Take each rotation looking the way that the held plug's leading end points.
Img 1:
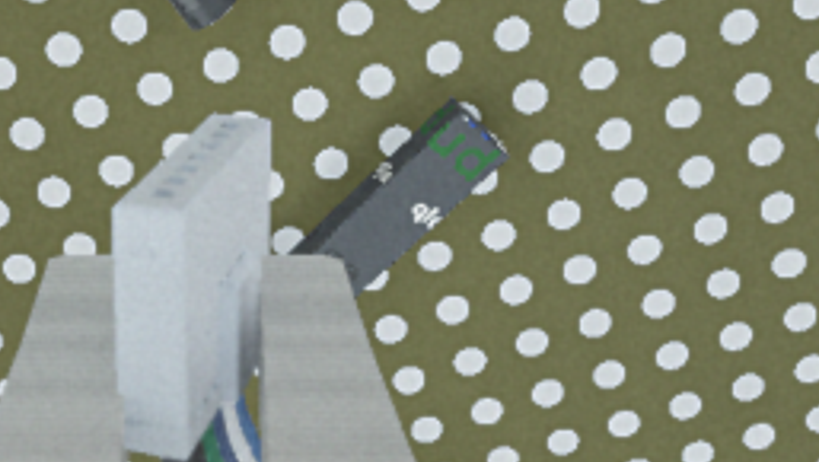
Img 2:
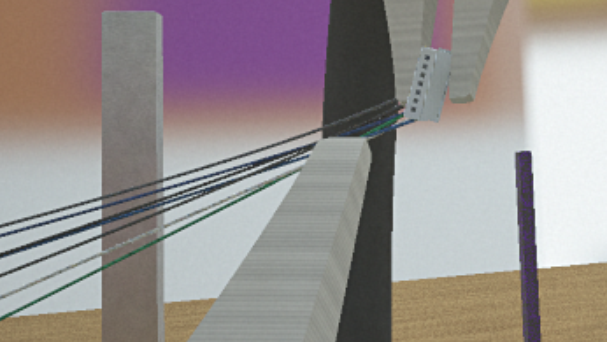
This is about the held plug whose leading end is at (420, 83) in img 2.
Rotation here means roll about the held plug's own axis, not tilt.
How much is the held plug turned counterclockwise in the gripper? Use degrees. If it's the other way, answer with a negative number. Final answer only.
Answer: 19
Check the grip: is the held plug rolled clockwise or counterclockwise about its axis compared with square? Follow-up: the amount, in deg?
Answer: Counterclockwise, 19°
